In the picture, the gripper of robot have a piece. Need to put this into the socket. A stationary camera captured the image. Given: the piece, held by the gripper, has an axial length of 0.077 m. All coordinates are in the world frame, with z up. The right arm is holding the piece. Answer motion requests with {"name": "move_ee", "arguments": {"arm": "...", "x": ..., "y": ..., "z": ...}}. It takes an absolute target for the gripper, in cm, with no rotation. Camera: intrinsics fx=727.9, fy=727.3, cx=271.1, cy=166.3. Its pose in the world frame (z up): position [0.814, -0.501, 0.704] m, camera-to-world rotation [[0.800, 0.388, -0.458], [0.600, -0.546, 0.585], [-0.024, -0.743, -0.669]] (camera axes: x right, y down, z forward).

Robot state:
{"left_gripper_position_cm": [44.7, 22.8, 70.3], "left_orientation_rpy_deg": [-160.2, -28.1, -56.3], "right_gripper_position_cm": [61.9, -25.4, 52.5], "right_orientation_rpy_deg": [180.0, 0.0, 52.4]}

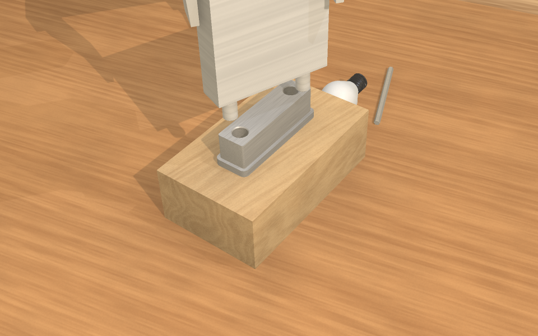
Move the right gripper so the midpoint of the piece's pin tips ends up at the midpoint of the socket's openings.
{"name": "move_ee", "arguments": {"arm": "right", "x": 61.7, "y": -25.2, "z": 51.7}}
